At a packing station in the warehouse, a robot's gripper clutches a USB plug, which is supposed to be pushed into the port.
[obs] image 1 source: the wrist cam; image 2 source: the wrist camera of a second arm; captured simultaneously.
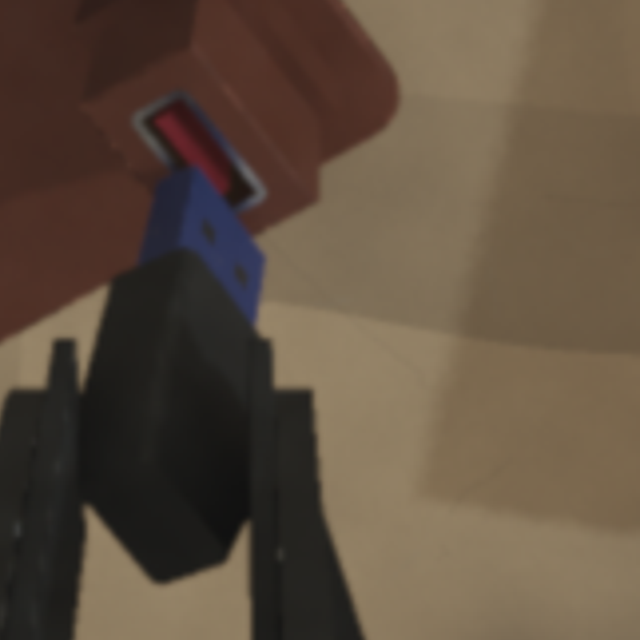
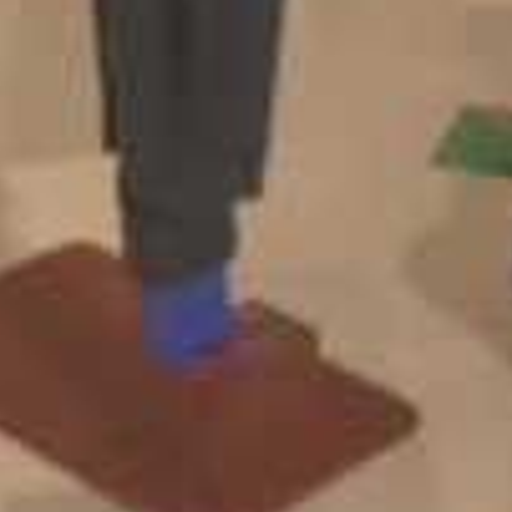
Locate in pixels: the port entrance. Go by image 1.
(199, 157)

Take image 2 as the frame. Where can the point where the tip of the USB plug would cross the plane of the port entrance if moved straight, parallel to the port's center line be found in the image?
(190, 346)

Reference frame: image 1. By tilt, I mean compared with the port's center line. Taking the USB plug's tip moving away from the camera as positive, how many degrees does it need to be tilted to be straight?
3°

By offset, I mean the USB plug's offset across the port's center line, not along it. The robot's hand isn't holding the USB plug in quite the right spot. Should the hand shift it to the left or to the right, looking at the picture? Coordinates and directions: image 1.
It should shift it to the left.

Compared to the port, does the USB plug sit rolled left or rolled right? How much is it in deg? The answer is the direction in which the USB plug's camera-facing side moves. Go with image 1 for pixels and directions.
Right, 3°

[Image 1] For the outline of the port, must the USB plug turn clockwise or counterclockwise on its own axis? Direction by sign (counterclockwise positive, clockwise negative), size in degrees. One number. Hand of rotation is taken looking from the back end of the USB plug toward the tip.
3

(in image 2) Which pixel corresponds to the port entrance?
(234, 337)

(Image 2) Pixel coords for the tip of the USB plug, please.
(190, 344)

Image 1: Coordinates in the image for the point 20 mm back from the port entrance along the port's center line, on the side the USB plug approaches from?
(176, 311)

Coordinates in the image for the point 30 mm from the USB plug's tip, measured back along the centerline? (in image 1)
(158, 500)

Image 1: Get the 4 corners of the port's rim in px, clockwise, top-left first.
(138, 120), (181, 95), (259, 193), (217, 217)

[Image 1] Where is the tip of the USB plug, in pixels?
(212, 218)

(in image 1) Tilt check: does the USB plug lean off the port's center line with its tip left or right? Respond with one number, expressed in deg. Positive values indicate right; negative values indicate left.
3

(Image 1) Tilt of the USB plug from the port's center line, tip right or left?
Right

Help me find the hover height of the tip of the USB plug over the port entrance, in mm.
0.3 mm

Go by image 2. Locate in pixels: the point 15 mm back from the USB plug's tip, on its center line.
(180, 245)

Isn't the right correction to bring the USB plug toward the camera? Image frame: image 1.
Yes

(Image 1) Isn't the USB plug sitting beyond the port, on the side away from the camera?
Yes

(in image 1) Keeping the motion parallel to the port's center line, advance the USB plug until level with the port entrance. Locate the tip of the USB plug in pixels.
(212, 216)

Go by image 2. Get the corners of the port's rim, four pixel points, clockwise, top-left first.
(190, 348), (253, 314), (278, 326), (215, 361)

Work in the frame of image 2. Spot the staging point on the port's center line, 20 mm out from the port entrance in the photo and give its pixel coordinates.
(233, 207)

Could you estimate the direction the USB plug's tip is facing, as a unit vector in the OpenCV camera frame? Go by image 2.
[0.06, 0.86, 0.51]

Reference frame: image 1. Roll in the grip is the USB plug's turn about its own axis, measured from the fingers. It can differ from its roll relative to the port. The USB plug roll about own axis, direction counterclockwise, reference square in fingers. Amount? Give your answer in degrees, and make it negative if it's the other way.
32

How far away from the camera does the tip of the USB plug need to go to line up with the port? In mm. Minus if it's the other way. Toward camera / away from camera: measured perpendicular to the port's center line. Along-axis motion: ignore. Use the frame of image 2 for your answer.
2.1

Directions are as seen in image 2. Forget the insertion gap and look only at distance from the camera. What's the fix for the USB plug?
Move it away from the camera.
